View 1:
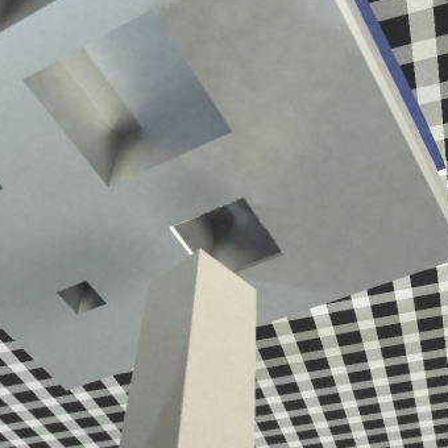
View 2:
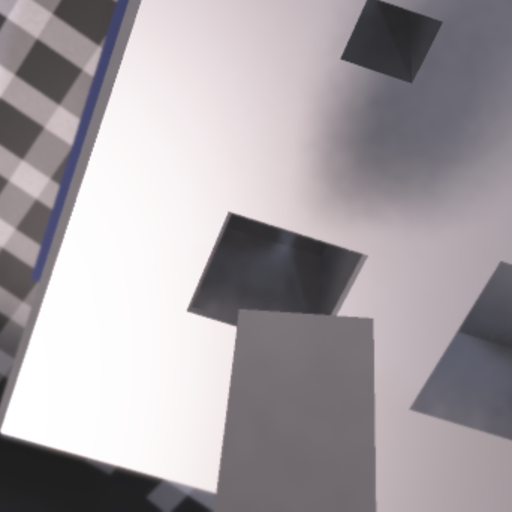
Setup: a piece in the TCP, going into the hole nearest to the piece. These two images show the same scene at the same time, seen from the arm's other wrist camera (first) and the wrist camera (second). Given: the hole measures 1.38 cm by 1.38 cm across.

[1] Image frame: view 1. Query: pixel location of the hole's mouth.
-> x=227, y=241

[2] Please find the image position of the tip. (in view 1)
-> x=202, y=287

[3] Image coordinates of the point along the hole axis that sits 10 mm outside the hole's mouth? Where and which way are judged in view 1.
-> x=226, y=283

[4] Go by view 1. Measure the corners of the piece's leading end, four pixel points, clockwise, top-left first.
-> x=148, y=285, x=200, y=248, x=256, y=289, x=204, y=323

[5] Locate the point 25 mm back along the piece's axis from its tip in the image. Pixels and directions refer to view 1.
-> x=187, y=432

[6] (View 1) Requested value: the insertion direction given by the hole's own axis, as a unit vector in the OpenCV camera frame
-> [0.08, -0.55, 0.83]

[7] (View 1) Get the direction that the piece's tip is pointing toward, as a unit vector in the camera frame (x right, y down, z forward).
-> [0.11, -0.56, 0.82]

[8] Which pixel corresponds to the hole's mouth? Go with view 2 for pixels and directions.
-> x=274, y=284

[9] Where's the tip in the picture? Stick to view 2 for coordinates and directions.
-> x=303, y=362

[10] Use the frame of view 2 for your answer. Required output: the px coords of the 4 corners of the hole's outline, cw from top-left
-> x=231, y=215, x=362, y=257, x=315, y=347, x=191, y=309

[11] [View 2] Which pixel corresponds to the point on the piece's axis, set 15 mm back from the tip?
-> x=295, y=495

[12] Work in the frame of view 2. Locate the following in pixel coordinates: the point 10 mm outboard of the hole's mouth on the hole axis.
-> x=266, y=357

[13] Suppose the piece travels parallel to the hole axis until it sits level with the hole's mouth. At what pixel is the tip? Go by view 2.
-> x=309, y=272

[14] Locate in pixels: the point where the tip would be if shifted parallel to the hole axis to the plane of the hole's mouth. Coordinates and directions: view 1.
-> x=204, y=236

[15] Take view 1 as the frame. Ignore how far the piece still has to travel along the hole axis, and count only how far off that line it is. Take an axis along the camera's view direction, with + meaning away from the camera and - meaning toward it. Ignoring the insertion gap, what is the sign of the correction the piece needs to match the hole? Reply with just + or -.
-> +

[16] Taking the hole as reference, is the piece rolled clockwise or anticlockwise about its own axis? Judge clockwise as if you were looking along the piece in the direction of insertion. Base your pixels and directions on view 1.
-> Anticlockwise

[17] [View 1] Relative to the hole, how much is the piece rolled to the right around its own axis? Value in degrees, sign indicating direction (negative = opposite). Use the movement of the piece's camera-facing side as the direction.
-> -17

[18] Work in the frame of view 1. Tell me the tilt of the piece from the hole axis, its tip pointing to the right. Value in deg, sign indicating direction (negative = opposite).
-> 2

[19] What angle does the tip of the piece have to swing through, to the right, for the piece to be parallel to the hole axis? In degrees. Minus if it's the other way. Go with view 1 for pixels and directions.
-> -2

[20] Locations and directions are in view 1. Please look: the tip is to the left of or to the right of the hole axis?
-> Left

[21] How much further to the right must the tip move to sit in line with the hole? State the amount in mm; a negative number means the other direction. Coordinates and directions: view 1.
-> 4

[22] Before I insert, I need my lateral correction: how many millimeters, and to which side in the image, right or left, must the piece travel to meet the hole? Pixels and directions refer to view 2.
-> 3 mm, left

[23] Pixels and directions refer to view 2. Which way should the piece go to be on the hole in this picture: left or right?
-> left
